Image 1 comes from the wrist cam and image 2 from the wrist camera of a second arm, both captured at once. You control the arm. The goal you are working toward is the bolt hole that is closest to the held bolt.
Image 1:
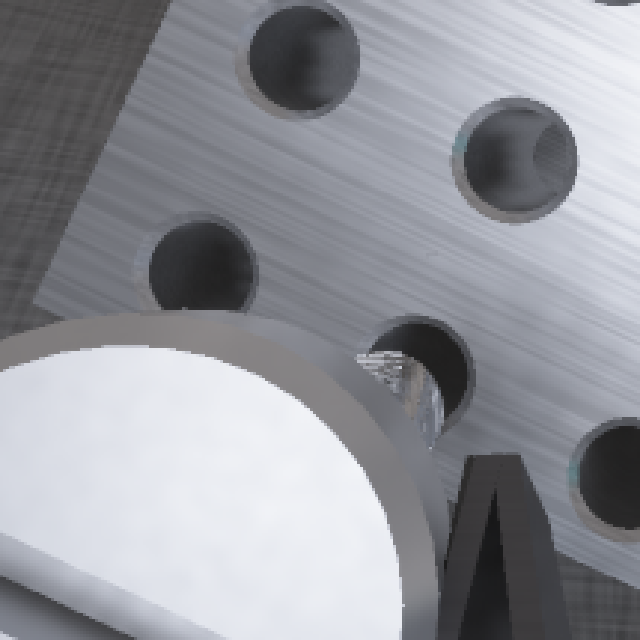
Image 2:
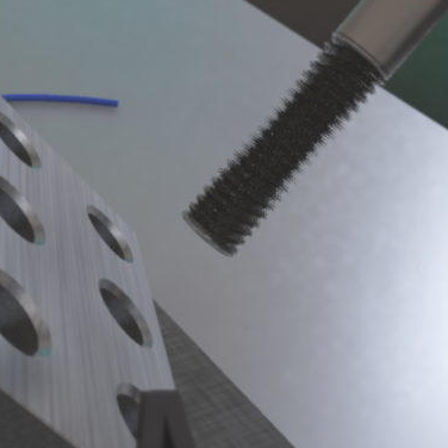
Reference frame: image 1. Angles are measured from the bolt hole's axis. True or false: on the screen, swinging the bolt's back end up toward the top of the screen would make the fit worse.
True
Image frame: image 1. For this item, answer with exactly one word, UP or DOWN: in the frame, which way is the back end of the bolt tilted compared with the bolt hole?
UP
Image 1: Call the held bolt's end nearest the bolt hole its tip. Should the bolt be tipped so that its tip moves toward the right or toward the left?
Its tip should move toward the right.
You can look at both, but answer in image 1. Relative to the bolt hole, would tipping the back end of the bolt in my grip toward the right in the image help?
No
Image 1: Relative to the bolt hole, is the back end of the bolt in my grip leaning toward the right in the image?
Yes
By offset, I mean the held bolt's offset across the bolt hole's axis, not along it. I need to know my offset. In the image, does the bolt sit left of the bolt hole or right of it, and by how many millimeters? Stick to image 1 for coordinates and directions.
Right of it, 4.0 mm
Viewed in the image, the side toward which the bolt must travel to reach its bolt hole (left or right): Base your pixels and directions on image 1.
Left
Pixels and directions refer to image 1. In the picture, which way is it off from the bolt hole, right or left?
right
